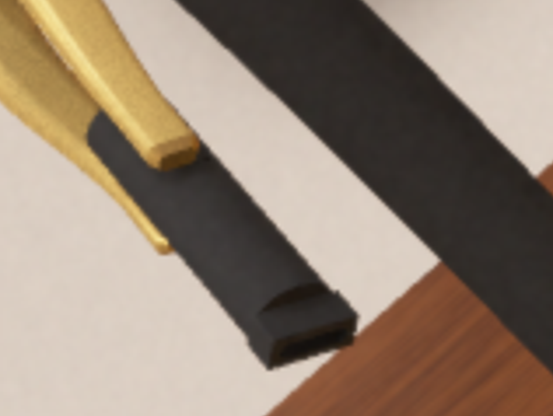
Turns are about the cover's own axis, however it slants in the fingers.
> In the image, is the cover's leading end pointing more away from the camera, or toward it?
Toward
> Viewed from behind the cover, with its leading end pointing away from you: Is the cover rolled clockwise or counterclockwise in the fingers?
Counterclockwise
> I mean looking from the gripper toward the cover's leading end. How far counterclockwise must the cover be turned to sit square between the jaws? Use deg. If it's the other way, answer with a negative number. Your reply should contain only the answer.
-8.9
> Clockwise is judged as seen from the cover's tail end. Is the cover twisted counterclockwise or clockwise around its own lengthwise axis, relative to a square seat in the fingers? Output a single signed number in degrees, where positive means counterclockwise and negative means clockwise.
8.9
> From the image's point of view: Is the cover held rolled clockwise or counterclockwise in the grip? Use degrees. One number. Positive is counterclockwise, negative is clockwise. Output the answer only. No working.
-8.9
